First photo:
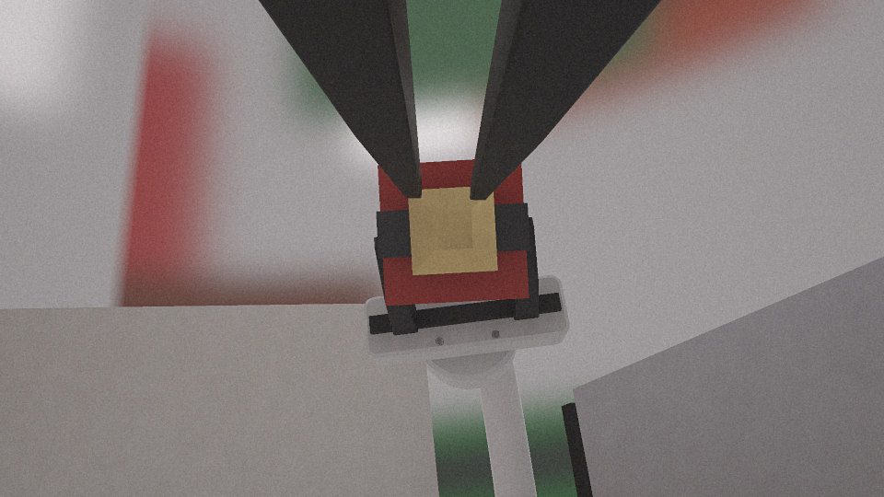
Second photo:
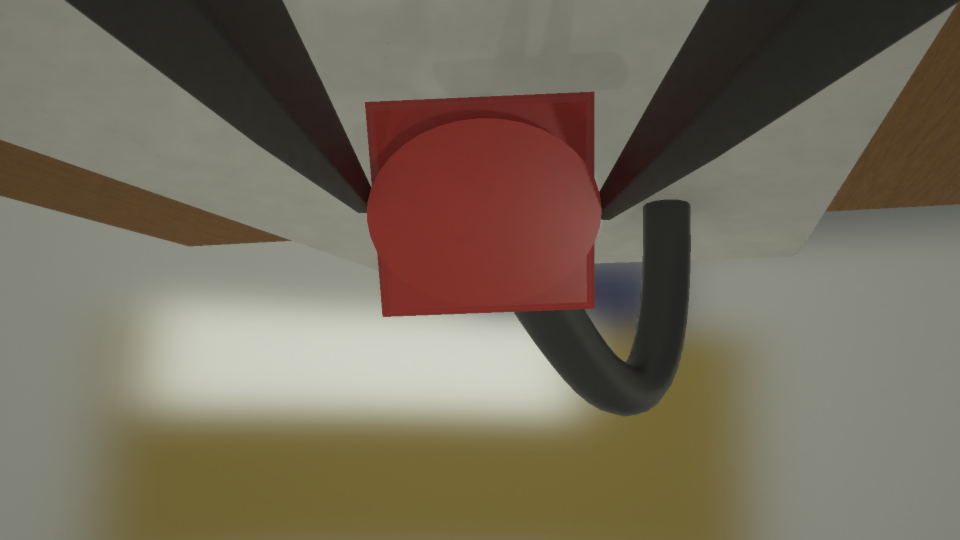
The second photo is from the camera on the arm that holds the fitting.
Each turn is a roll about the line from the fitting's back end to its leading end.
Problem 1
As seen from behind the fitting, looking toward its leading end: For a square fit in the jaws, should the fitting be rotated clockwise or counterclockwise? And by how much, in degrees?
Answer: 4° clockwise

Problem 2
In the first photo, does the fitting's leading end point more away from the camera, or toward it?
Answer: Toward

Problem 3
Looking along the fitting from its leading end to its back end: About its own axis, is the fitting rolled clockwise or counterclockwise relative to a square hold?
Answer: Clockwise

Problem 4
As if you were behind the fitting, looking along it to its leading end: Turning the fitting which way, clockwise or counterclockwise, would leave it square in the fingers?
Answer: Clockwise

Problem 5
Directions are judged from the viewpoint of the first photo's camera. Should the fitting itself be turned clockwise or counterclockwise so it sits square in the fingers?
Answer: Counterclockwise
